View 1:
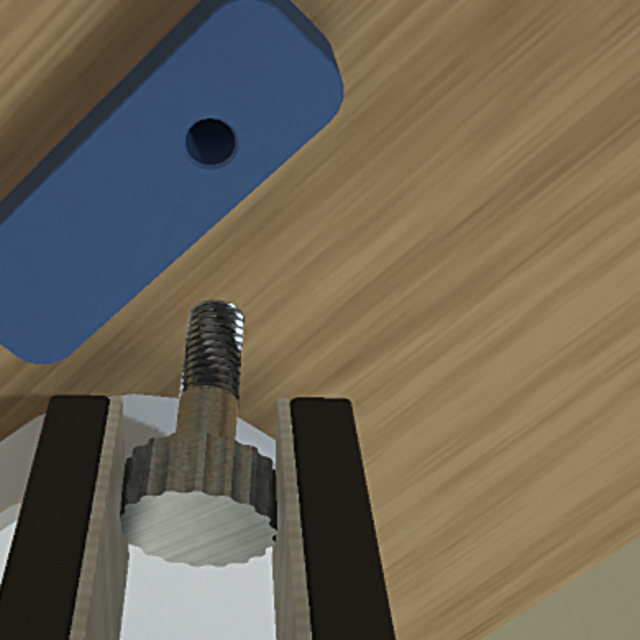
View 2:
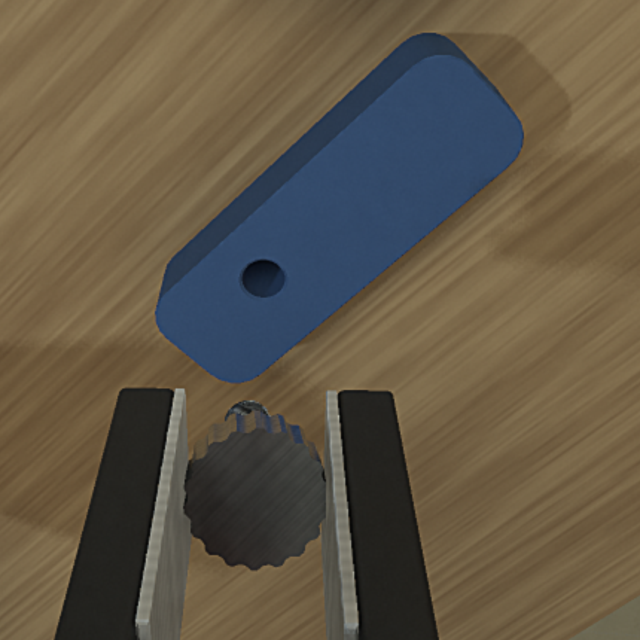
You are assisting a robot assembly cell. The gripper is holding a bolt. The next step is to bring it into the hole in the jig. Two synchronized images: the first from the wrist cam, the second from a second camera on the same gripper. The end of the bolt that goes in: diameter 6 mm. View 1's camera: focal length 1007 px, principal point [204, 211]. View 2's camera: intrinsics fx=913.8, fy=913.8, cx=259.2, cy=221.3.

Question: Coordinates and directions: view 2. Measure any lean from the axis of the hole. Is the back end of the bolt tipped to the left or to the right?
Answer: right
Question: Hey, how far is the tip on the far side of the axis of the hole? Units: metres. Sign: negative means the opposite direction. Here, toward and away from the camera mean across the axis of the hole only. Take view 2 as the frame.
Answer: -0.0027
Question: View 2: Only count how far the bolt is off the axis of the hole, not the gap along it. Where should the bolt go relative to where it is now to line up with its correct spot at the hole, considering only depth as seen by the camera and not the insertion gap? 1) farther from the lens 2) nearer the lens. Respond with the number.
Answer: 1
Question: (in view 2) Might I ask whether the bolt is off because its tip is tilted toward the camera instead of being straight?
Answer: No
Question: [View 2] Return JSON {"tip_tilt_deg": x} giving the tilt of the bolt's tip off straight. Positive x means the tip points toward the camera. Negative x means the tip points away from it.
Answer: {"tip_tilt_deg": -20}
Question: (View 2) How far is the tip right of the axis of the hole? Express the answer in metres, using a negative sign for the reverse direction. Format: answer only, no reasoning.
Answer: -0.0014
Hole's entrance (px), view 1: [210, 143]
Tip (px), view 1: [216, 315]
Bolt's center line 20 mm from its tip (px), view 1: [200, 486]
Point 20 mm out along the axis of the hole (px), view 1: [208, 203]
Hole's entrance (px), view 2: [263, 280]
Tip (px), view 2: [248, 422]
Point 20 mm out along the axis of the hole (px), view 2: [261, 345]
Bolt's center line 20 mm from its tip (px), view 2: [254, 482]
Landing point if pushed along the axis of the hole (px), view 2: [255, 265]
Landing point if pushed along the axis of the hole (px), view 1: [219, 161]
